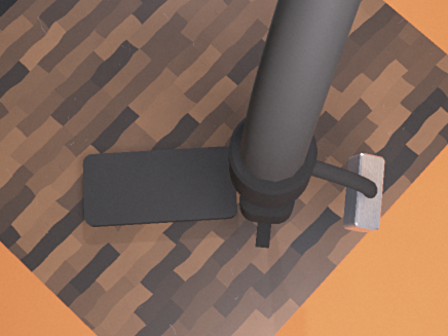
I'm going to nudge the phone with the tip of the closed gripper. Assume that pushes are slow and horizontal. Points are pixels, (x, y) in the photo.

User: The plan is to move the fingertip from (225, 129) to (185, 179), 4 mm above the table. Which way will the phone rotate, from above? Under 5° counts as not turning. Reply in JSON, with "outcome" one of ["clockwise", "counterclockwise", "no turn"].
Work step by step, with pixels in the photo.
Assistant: In the photo, it goes mostly down.
The center of mass is at (160, 186).
The push's line passes right of the center of mass.
Pushing down, right of the center of mass, turns it clockwise.
Answer: {"outcome": "clockwise"}
